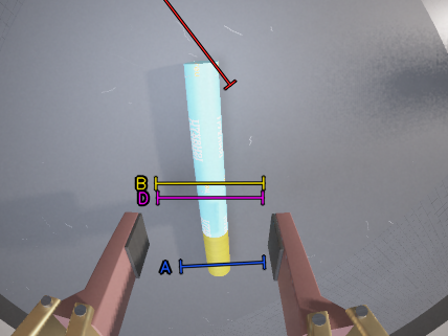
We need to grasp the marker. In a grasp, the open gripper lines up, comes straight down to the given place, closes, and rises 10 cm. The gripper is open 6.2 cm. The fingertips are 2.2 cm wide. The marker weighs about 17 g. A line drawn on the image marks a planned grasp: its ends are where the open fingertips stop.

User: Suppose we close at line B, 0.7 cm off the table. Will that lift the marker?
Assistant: Yes
